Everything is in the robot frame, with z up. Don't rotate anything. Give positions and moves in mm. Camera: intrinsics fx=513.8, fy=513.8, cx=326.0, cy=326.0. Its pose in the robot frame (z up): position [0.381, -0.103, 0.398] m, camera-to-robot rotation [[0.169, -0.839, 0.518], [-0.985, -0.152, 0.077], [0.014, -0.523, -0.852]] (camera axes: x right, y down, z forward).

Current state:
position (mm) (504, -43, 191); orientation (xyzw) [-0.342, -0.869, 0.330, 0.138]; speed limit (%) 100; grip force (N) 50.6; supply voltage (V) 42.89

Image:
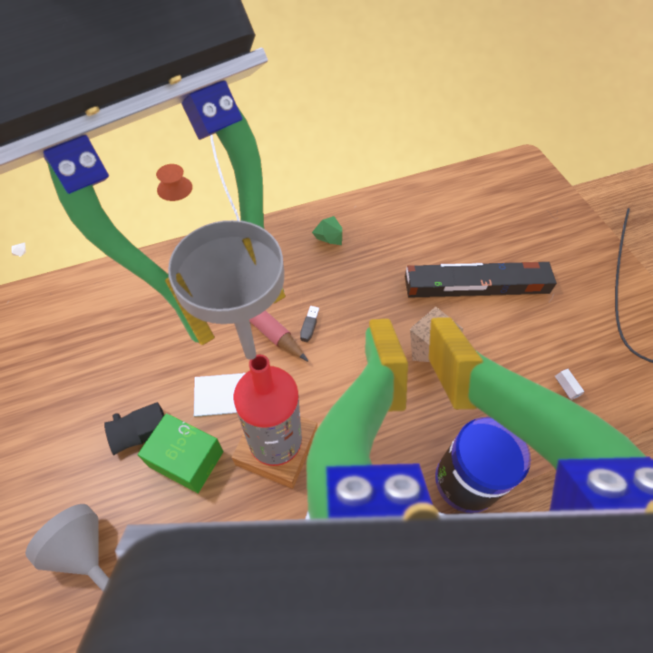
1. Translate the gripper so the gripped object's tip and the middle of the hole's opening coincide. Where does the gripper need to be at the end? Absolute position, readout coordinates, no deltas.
(504, -47, 182)

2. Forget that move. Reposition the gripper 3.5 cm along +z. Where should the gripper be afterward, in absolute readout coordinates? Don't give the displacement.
(504, -43, 226)

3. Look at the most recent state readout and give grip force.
50.6 N
